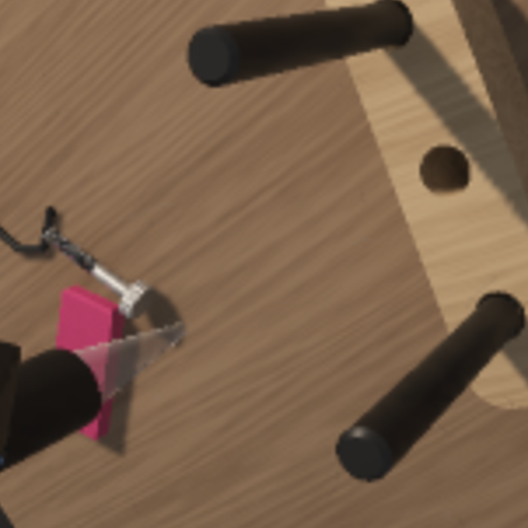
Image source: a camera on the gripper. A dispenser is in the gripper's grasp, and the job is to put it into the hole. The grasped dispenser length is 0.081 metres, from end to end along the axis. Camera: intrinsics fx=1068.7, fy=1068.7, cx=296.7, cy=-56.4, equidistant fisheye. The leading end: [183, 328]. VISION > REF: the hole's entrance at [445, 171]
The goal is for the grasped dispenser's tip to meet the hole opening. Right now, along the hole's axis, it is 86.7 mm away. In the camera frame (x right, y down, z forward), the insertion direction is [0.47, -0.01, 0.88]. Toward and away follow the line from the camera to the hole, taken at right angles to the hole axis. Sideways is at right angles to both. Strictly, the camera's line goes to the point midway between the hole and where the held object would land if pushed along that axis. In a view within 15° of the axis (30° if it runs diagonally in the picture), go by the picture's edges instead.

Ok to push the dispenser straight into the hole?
Yes. It's lined up and straight, so push it straight in.
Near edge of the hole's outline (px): [466, 158]
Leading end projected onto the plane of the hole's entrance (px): [449, 176]
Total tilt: 1°
